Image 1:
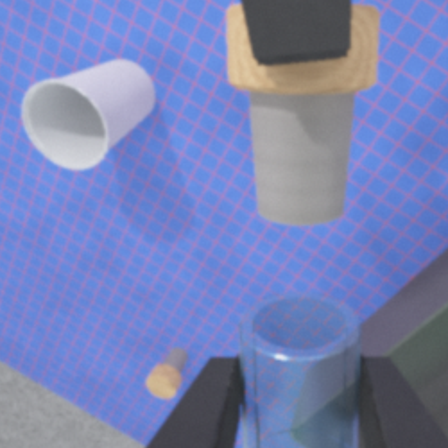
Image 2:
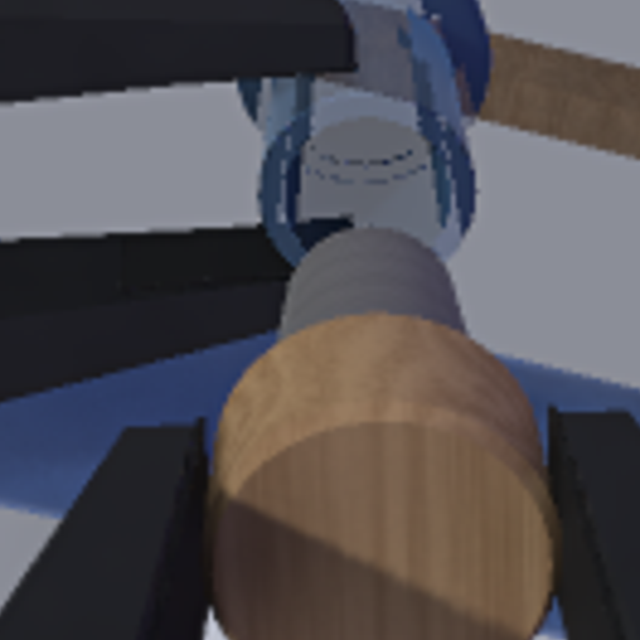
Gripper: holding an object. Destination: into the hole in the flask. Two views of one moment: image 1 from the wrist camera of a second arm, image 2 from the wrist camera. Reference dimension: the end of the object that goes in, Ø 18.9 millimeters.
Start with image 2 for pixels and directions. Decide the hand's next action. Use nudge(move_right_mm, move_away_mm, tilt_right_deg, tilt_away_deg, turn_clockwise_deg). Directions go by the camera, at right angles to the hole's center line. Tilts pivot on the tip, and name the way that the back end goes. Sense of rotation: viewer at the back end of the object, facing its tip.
nudge(0.0, -0.2, 0, -1, 0)
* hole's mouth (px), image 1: x=299, y=321
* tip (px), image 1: x=300, y=210
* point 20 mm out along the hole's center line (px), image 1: x=299, y=230
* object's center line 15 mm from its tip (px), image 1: x=301, y=133
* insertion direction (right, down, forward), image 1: [0.00, 0.96, 0.27]
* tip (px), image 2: x=371, y=303
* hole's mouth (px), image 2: x=367, y=196
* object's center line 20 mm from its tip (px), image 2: x=376, y=425
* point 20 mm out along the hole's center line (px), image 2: x=370, y=281
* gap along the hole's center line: 24.2 mm
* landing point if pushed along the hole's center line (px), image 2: x=367, y=197
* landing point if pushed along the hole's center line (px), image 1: x=300, y=320
